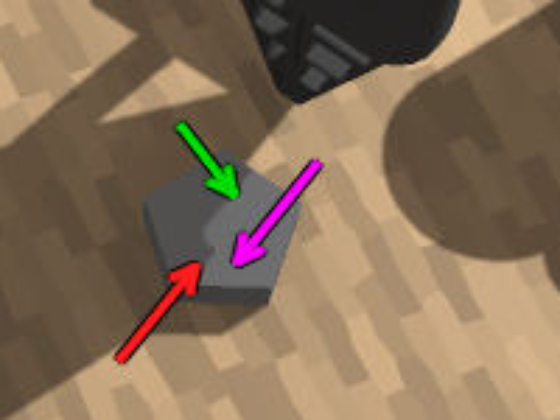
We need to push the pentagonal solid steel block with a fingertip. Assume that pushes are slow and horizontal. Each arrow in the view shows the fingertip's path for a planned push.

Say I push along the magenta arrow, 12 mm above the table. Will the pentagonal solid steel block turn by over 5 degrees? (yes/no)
yes
